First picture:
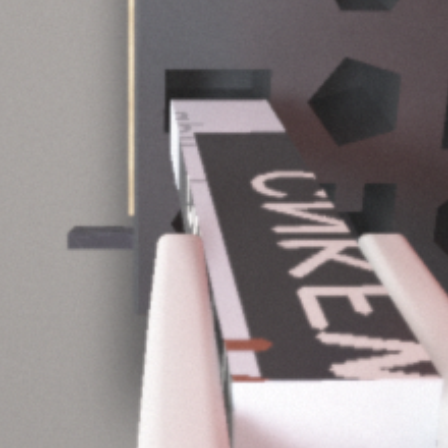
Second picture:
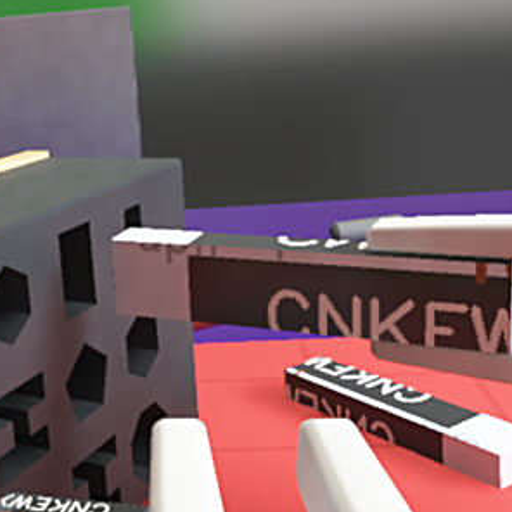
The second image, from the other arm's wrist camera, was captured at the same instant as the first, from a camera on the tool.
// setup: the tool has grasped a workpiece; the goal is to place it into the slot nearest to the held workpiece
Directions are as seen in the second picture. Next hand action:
Tilt the workpiece's rear end 5 deg nearer to the camera, pivoting on its tip. Then push it straight in.

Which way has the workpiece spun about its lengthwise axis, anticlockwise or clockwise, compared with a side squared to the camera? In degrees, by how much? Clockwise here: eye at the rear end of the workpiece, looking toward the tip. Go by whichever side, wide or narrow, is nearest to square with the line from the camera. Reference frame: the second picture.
18 deg anticlockwise
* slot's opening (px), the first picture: [217, 101]
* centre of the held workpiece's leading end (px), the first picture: [218, 126]
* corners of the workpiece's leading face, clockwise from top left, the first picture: [171, 100], [265, 99], [264, 151], [171, 152]
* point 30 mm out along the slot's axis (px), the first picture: [232, 165]
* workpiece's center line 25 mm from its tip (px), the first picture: [236, 174]
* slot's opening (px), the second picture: [78, 270]
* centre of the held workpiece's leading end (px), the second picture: [122, 270]
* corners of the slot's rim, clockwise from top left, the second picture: [57, 234], [89, 220], [96, 304], [66, 322]
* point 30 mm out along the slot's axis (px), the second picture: [186, 279]
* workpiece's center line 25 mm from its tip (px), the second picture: [221, 278]
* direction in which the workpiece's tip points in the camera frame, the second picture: [-0.89, -0.03, 0.46]
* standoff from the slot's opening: 13.0 mm
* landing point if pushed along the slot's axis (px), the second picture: [77, 266]
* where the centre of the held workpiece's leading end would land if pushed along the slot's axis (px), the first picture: [212, 101]

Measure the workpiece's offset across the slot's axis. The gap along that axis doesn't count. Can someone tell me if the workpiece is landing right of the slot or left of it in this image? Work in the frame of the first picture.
It's landing left of it.

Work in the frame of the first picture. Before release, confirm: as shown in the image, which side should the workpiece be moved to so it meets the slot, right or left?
Right
